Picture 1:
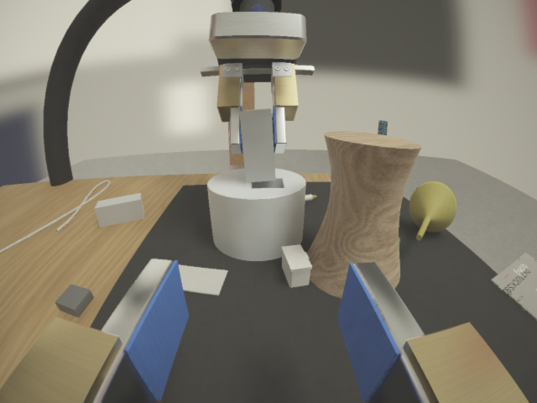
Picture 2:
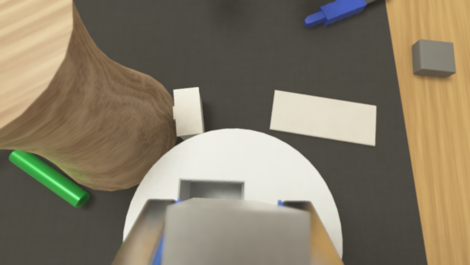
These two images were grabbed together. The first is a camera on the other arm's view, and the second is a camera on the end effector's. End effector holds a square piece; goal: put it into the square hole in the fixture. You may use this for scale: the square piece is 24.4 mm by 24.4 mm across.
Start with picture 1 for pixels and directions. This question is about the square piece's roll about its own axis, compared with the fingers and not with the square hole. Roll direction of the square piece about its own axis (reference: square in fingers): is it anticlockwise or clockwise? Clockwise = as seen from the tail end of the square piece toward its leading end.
clockwise
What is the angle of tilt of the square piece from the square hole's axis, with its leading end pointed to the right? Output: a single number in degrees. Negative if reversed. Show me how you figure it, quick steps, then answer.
Leading end at [261, 177]
50 mm back along its center line: [256, 119]
If it were straight, that would be at [260, 119]
The difference has a component of 3.8 px to the left
At about 1.23 px/mm, that's 3.8 / 1.23 = 3.1 mm
Its tail end leans asin(3.1 / 50) = 4° that way, so its leading end points to the right
Answer: 4
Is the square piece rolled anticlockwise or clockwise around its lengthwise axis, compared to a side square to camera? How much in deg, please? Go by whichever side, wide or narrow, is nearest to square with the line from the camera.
clockwise, 2 degrees
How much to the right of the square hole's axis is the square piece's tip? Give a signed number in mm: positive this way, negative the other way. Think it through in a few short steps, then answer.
Leading end at [261, 177], square hole at [267, 182]
Gap along the axis ≈ 3.2 mm
Pushed straight in, it lands at [261, 180]
Its miss has a component of 6.2 px to the left
Scale that way ≈ 1.16 px/mm
Offset = 6.2 / 1.16 = 5.3 mm
Answer: -5.3
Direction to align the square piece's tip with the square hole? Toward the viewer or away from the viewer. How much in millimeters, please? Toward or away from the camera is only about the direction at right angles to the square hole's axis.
toward, 5.9 mm
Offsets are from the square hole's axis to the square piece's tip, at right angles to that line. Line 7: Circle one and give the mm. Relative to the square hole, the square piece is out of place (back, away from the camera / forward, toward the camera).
Back, away from the camera, 5.9 mm
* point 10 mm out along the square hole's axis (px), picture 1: [267, 171]
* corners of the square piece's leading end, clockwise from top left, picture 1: [248, 174], [274, 172], [275, 180], [246, 182]
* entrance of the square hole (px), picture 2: [210, 214]
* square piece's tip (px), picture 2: [223, 232]
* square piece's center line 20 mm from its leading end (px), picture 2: [225, 242]
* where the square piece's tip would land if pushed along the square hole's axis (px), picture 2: [223, 230]
